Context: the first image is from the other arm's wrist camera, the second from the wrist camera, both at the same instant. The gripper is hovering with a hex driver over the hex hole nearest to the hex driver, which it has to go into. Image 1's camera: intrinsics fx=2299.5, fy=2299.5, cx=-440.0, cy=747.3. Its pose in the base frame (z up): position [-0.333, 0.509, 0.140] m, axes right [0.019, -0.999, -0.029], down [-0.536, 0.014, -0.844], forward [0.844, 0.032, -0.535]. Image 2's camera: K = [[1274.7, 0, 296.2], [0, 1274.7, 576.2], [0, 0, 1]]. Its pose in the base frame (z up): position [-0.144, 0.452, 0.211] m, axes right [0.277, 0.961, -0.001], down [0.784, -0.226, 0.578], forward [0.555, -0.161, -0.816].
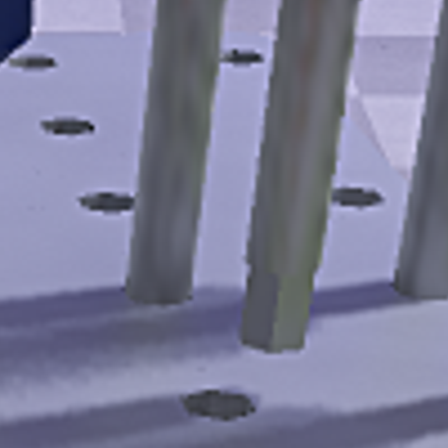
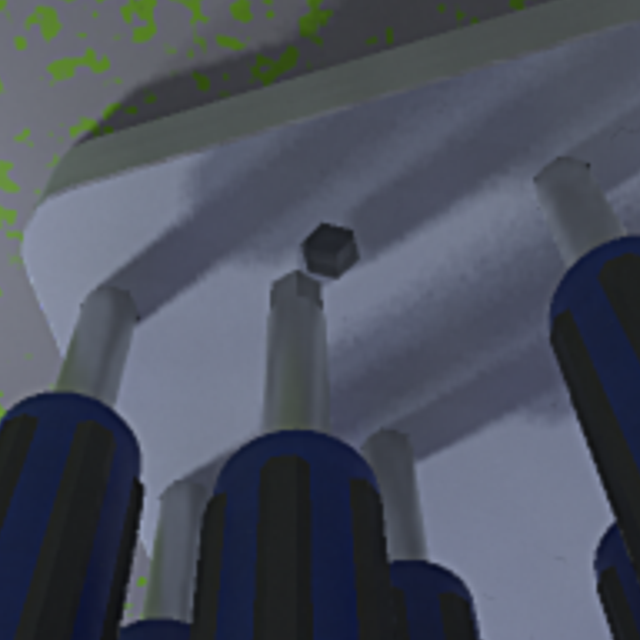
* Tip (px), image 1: [271, 343]
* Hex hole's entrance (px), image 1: [218, 404]
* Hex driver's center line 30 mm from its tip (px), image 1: [307, 93]
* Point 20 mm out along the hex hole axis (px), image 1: [239, 246]
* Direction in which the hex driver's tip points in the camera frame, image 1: [0.02, 0.86, 0.51]
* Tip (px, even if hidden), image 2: [296, 295]
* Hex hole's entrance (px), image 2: [330, 251]
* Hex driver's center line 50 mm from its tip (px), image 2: [296, 473]
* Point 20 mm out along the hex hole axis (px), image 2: [333, 304]
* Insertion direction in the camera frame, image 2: [0.00, -0.58, 0.82]
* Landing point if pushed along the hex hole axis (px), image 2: [296, 277]
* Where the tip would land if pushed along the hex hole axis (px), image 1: [263, 394]
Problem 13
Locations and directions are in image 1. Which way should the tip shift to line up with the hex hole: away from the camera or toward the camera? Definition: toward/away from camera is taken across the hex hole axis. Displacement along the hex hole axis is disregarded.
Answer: Toward
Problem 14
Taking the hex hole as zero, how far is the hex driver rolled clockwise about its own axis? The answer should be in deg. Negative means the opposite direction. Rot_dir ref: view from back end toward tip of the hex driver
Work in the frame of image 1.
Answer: 16
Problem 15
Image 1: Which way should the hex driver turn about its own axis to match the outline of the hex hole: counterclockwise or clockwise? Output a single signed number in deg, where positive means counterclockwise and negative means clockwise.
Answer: 16
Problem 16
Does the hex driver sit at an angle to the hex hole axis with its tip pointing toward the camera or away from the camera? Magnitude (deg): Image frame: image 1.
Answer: Toward, 2 degrees
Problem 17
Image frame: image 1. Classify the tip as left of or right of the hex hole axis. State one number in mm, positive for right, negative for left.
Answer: 5
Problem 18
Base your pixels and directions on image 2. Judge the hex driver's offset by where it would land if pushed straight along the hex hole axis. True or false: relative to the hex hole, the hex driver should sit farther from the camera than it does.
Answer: False
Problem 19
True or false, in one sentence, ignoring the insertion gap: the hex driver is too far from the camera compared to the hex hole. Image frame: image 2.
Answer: True, it is too far from the camera.
